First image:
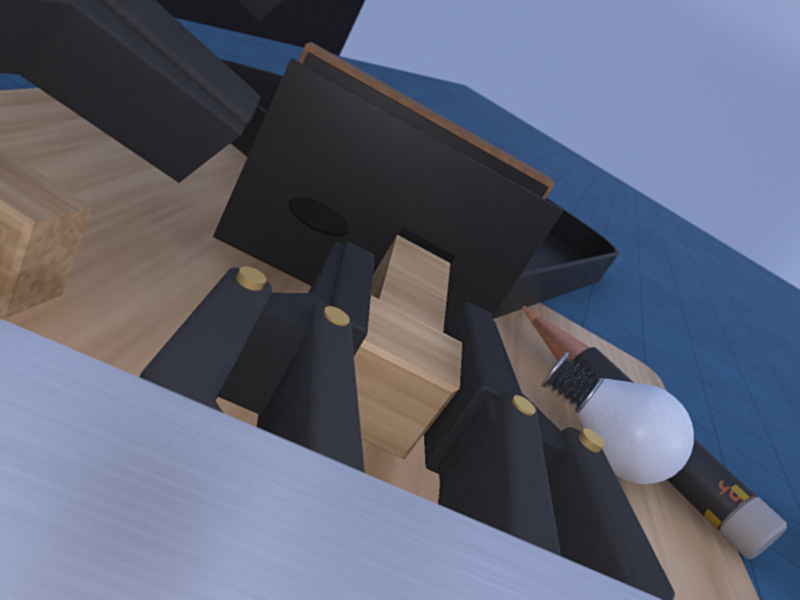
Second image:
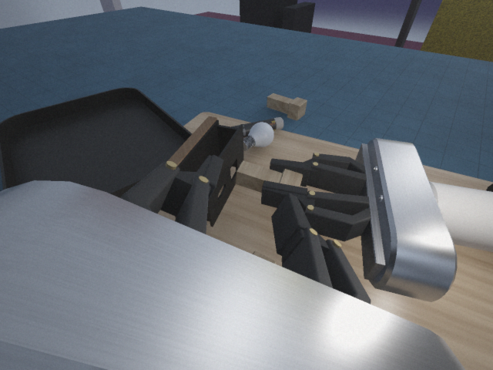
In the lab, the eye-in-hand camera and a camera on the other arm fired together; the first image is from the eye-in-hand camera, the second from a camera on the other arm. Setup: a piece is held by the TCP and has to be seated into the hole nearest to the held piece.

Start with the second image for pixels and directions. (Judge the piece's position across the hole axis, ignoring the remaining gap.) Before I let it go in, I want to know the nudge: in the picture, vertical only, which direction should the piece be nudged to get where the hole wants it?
Up

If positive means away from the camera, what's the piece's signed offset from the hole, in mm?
-0.9 mm

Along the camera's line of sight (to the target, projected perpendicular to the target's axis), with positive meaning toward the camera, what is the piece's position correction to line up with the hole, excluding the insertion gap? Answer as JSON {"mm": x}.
{"mm": -0.9}

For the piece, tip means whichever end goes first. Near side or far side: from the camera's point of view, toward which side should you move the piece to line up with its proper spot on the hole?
Far side

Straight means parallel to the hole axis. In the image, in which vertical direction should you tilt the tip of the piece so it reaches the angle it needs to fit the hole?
Down

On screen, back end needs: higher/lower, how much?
Higher, 6°

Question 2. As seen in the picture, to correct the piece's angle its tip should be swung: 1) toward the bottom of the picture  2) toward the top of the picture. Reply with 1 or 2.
1

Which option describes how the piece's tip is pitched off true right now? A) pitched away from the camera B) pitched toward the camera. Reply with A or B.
B

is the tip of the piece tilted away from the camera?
no

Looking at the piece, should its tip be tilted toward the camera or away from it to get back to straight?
away
